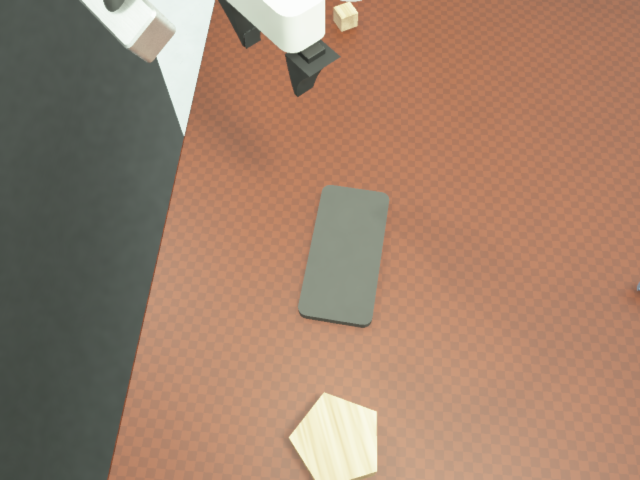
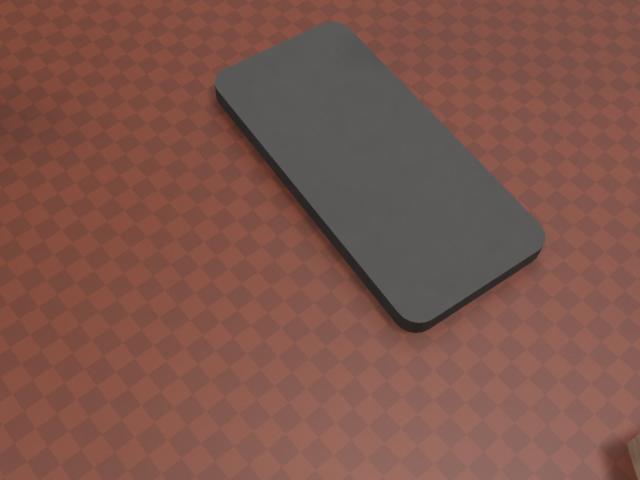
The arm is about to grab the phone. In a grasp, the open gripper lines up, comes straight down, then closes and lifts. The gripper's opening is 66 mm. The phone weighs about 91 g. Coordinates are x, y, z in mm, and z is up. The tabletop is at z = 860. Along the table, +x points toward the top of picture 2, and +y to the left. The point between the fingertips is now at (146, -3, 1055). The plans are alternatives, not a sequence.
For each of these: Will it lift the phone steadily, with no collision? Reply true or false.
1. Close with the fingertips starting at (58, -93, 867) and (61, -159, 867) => false
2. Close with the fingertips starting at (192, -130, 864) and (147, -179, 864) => false
